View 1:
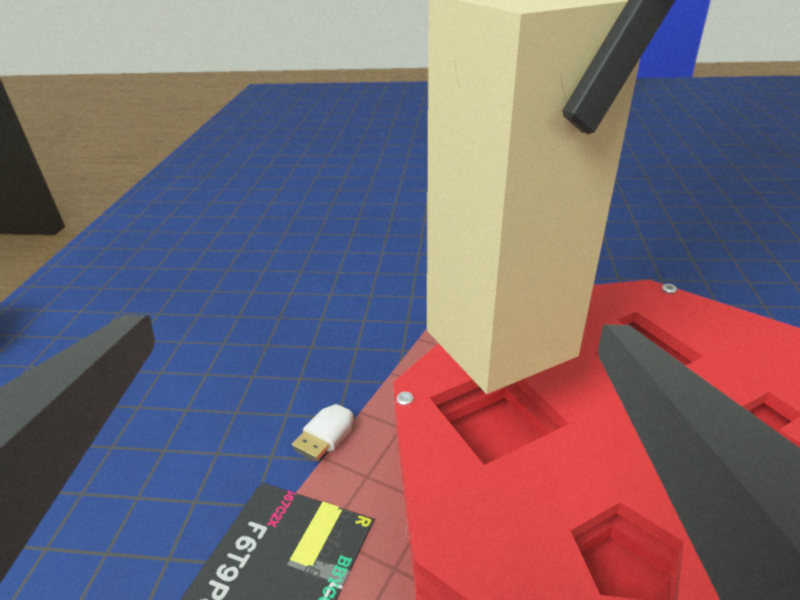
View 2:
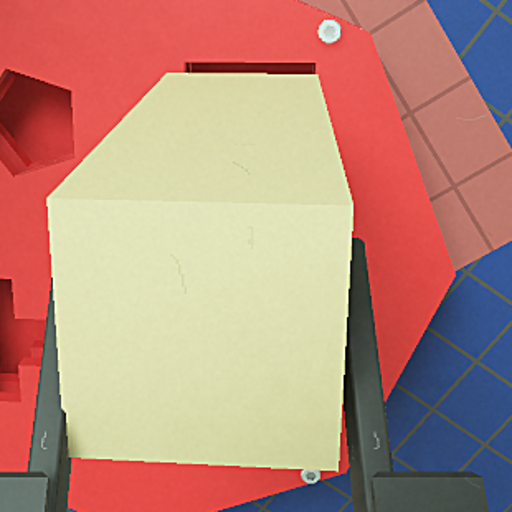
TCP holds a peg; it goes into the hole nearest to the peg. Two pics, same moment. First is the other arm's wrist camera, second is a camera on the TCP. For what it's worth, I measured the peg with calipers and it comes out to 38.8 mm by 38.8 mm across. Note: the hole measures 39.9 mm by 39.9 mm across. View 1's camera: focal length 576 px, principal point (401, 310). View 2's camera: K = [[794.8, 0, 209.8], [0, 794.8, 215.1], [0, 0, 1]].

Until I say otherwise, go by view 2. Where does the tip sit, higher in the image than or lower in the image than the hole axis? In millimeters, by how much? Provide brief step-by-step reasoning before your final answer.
Tip at (241, 147), hole at (248, 127)
Gap along the axis ≈ 36.2 mm
Pushed straight in, it lands at (246, 122)
Its miss has a component of 4.8 px up in the image
Scale that way ≈ 3.2 px/mm
Offset = 4.8 / 3.2 = 1.5 mm
Final answer: Higher, 1.5 mm
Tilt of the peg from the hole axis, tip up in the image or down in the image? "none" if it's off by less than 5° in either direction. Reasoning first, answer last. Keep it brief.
Tip at (241, 147)
50 mm back along its center line: (228, 203)
If it were straight, that would be at (228, 197)
The difference has a component of 6.2 px down in the image
At about 4.68 px/mm, that's 6.2 / 4.68 = 1.3 mm
Its back end leans asin(1.3 / 50) = 1° that way, so its tip points up in the image
Final answer: none
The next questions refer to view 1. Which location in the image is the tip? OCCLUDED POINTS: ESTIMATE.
(500, 342)
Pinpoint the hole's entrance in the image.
(497, 410)
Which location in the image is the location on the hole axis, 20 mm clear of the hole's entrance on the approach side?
(500, 373)
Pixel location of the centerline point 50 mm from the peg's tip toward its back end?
(512, 217)
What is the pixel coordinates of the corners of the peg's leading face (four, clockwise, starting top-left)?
(426, 330), (511, 300), (578, 355), (486, 393)
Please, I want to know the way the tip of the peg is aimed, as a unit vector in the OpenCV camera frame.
[0.02, 0.81, 0.58]
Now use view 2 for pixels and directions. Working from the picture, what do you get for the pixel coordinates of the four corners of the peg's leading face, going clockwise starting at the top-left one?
(167, 72), (317, 74), (311, 218), (169, 214)
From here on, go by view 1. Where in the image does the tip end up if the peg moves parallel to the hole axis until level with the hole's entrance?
(495, 412)
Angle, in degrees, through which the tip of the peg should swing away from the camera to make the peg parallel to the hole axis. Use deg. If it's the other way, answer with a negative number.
1
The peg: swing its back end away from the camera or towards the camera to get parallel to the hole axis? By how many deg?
Towards, 1°
